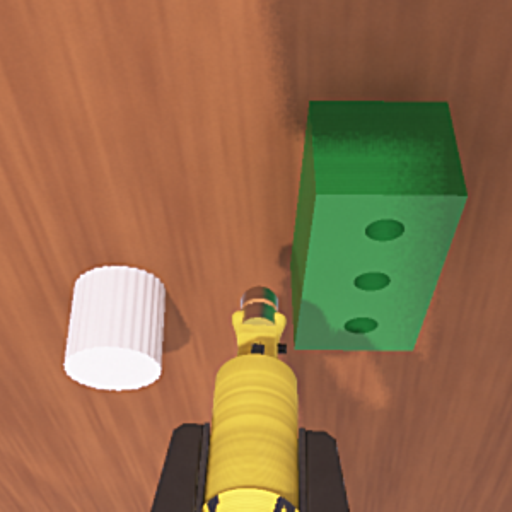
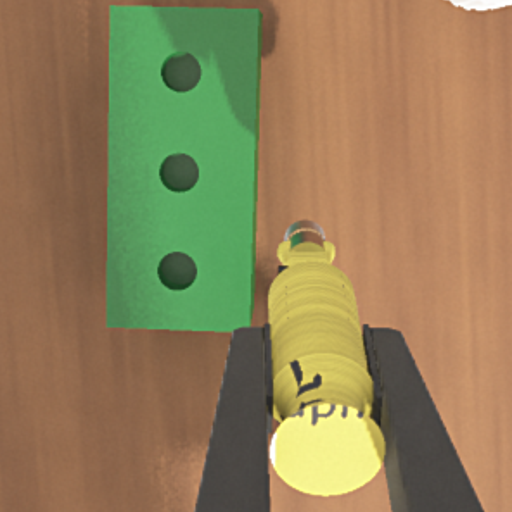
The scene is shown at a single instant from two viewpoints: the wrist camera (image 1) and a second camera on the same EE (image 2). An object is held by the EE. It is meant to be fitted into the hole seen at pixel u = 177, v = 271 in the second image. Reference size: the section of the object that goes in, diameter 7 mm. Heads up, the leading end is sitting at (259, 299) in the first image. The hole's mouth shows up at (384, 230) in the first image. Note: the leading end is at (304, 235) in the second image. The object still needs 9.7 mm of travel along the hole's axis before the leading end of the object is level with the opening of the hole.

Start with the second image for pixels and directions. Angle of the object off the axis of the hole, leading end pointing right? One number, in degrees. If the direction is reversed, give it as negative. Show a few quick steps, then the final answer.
Leading end at (304, 235)
50 mm back along its center line: (323, 408)
If it were straight, that would be at (306, 294)
The difference has a component of 17.9 px right
At about 7.47 px/mm, that's 17.9 / 7.47 = 2.4 mm
Its rear end leans asin(2.4 / 50) = 3° that way, so its leading end points left
Final answer: -3
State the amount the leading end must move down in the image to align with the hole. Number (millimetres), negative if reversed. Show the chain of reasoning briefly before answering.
Leading end at (304, 235), hole at (177, 271)
Gap along the axis ≈ 9.7 mm
Pushed straight in, it lands at (304, 227)
Its miss has a component of 44.9 px up in the image
Scale that way ≈ 5.28 px/mm
Offset = 44.9 / 5.28 = 8.5 mm
Final answer: +8.5
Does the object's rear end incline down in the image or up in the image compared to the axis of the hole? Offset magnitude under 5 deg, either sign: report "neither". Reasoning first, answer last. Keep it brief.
Leading end at (304, 235)
50 mm back along its center line: (323, 408)
If it were straight, that would be at (306, 294)
The difference has a component of 119.8 px down in the image
At about 7.25 px/mm, that's 119.8 / 7.25 = 16.5 mm
Its rear end leans asin(16.5 / 50) = 19° that way, so its leading end points up in the image
Final answer: down
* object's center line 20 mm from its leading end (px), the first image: (256, 378)
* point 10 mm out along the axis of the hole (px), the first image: (391, 276)
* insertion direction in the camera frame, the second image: [0.05, -0.12, 0.99]
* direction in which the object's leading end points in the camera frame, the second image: [0.00, -0.44, 0.90]
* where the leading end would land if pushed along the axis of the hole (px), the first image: (258, 255)
